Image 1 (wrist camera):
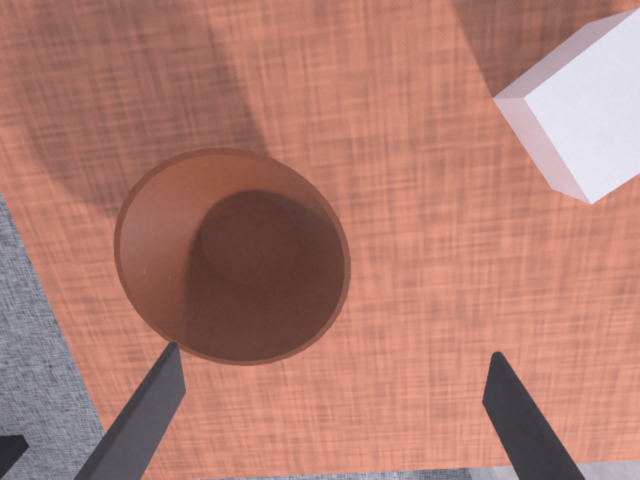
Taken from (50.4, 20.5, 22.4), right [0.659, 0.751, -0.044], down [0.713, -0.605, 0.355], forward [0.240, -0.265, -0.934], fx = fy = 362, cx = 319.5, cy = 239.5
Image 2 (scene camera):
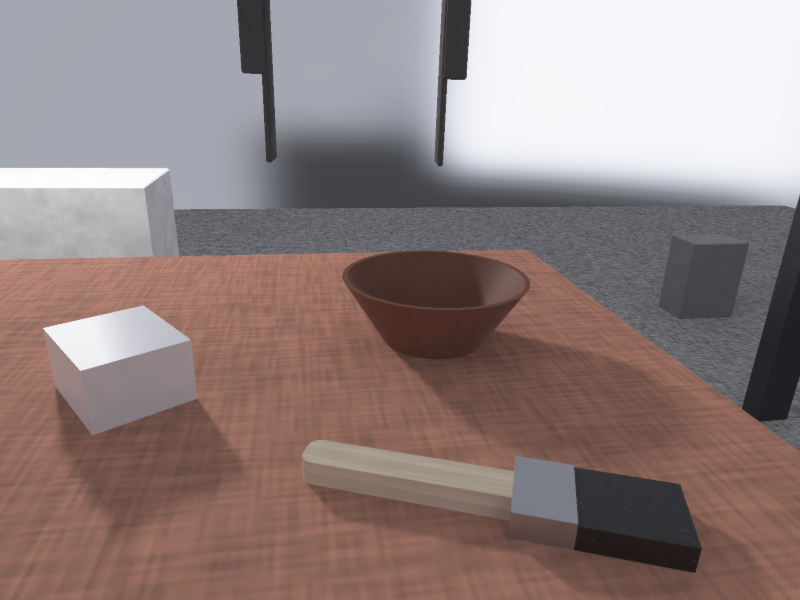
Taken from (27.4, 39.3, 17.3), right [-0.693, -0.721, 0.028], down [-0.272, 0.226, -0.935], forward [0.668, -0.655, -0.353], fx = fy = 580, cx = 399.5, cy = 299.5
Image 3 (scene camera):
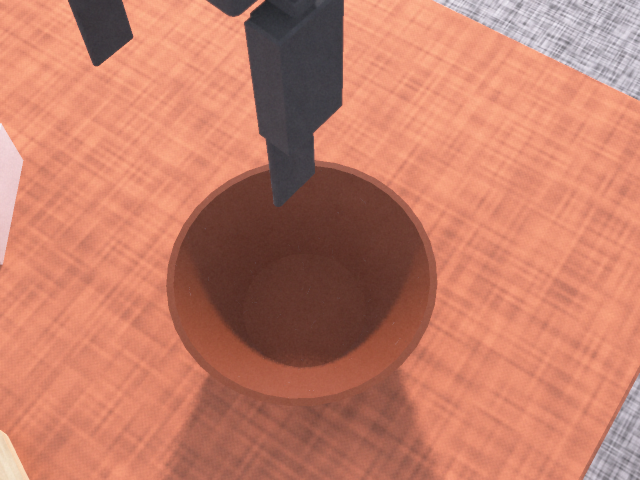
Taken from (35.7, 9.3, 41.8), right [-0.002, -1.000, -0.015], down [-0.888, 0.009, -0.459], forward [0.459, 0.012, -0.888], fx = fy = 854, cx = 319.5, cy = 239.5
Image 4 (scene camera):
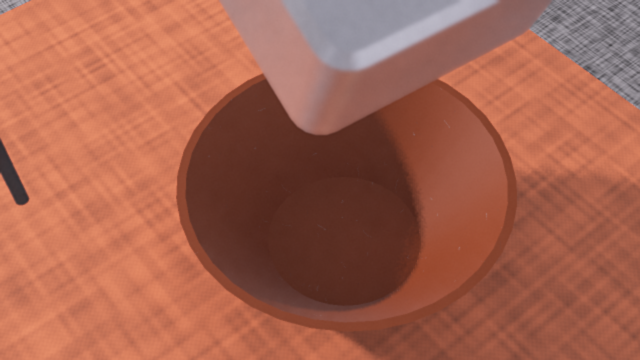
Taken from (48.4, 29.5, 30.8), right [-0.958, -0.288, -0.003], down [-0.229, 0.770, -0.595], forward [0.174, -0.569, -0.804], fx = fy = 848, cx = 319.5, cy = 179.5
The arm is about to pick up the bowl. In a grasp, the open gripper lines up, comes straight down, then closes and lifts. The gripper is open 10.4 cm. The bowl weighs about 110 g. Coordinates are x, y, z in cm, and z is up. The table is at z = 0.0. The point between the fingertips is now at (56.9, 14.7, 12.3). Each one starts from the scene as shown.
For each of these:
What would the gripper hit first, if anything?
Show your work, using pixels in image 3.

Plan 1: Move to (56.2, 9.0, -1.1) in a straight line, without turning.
Path of the gripper's tip: (199, 116) to (335, 267)
Height above the table: 12.3 cm to -1.1 cm
After 10.3 cm, a finger hits the bowl at (399, 278).
Answer: The bowl

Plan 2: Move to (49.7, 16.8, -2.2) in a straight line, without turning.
Path of the gripper's tip: (199, 116) to (191, 387)
Height above the table: 12.3 cm to -2.2 cm
After 9.9 cm, a finger hits the bowl at (259, 381).
Answer: The bowl

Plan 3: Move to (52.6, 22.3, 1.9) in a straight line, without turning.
Path of the gripper's tip: (199, 116) to (73, 307)
Height above the table: 12.3 cm to 1.9 cm
After 10.0 cm, a finger hits the bowl at (178, 331).
Answer: The bowl
